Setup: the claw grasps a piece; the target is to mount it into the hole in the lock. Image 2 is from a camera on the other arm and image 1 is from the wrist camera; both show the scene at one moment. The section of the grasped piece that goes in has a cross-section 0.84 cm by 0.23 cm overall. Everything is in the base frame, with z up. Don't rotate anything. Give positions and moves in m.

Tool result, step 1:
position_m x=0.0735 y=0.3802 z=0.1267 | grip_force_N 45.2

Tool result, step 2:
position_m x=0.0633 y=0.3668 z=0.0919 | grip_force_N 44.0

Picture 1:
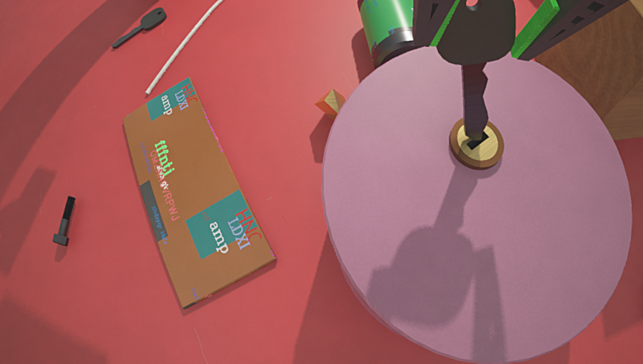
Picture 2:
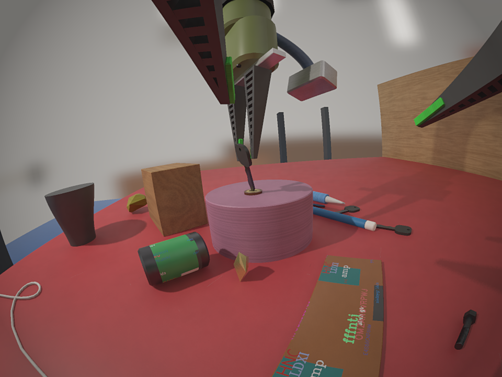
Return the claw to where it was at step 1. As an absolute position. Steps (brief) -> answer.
Now at x=0.0633 y=0.3668 z=0.0919
Move by x=0.0102 y=0.0134 z=0.0348
x: 0.0633 + 0.0102 = 0.0735
y: 0.3668 + 0.0134 = 0.3802
z: 0.0919 + 0.0348 = 0.1267
Final answer: x=0.0735 y=0.3802 z=0.1267
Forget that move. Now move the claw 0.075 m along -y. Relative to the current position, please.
x=0.0000 y=-0.0750 z=0.0000
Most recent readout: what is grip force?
44.0 N
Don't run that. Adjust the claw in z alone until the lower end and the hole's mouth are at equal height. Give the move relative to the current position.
x=0.0000 y=0.0000 z=-0.0008
